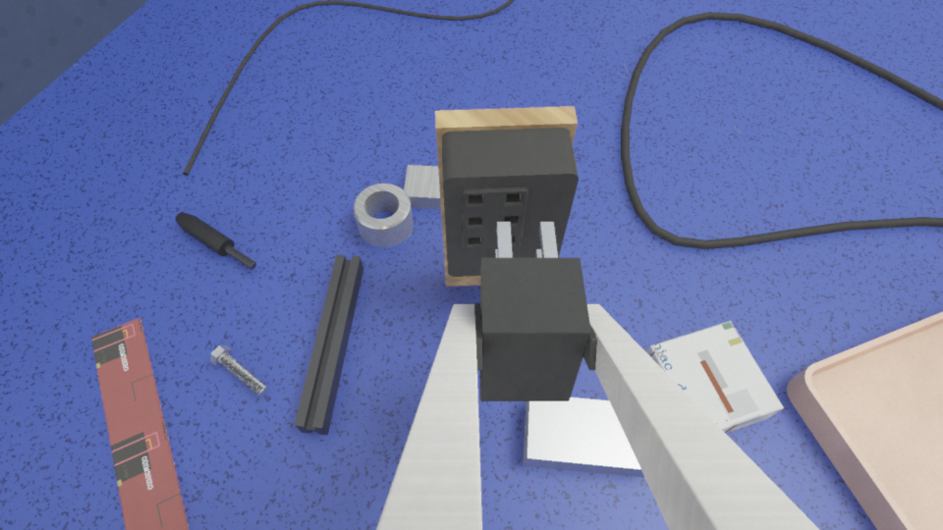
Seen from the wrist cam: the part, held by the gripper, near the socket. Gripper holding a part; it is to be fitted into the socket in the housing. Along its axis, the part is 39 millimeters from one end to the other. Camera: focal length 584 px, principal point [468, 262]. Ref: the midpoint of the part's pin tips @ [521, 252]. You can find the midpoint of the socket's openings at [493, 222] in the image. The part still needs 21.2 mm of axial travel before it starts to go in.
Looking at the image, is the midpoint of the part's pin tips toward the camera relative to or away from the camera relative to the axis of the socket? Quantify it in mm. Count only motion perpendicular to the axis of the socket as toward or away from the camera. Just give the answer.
Toward, 13.1 mm
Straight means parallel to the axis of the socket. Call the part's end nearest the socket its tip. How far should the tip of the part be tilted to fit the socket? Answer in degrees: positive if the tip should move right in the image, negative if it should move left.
-2.0°
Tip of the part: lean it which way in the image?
Left
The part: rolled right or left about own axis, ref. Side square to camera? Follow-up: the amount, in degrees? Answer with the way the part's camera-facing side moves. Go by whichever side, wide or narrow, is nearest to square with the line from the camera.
Right, 6.7 deg
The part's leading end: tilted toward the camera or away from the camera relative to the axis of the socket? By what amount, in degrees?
Away, 7.3 deg
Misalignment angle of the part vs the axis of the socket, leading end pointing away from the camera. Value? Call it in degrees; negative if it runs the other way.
+7.3
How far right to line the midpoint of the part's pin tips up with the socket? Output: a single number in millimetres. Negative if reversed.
-7.9
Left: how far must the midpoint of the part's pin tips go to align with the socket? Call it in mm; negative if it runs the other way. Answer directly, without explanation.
+7.9
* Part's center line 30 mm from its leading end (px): [528, 341]
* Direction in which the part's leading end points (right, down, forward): [0.00, -0.79, 0.62]
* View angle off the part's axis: 51.2 deg
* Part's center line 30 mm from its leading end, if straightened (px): [532, 347]
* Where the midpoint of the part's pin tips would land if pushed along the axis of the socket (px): [515, 195]
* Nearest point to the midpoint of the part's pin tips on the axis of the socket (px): [498, 277]
